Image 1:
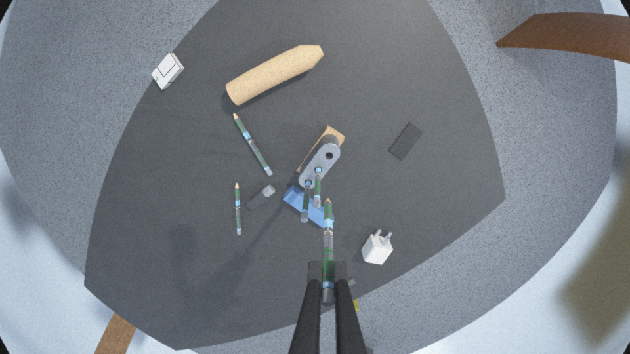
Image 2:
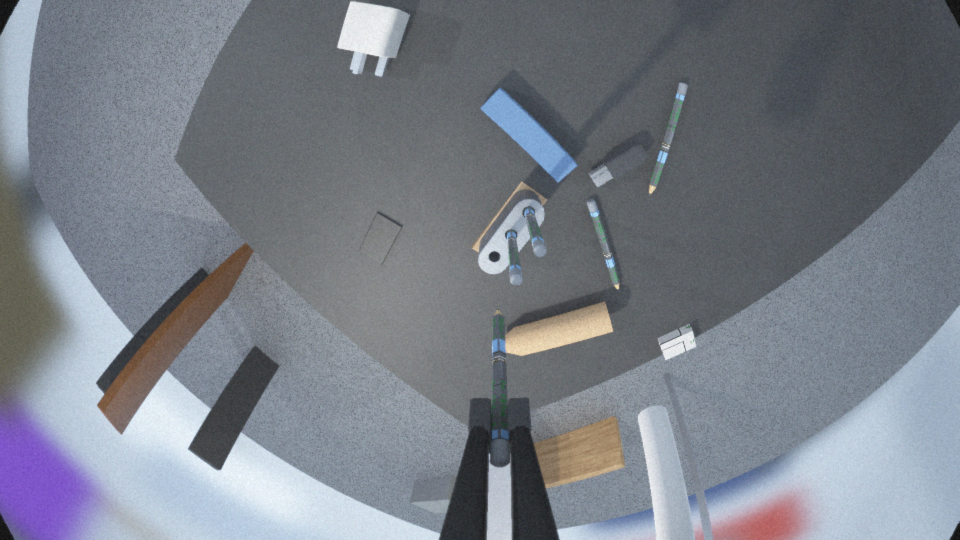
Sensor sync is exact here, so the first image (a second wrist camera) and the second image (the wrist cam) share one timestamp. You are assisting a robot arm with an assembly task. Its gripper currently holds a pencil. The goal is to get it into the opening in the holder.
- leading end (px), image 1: (327, 197)
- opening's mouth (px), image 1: (329, 156)
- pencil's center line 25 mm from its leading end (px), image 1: (327, 216)
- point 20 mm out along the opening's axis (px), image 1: (329, 164)
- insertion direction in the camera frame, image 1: [0.03, -0.53, 0.85]
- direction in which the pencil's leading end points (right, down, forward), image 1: [0.04, -0.53, 0.85]
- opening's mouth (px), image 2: (494, 256)
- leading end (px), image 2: (498, 309)
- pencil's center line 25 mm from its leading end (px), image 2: (498, 336)
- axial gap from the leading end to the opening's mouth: 75.5 mm
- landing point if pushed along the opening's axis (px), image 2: (497, 253)
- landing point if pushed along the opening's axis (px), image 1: (327, 158)
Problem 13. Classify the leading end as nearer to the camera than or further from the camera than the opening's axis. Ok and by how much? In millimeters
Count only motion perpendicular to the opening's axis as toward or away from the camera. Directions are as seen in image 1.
further, 2.8 mm
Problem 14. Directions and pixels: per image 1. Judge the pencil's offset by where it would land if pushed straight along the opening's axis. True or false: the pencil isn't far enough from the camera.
False
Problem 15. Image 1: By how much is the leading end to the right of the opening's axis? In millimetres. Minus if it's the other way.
-2.4
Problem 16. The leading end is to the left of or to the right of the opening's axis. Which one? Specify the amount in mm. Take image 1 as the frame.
left, 2.4 mm
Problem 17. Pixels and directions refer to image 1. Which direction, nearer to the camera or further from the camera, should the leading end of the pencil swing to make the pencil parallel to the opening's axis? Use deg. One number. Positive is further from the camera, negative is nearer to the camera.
0
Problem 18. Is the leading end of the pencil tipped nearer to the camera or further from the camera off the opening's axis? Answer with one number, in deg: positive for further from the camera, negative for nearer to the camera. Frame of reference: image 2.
0
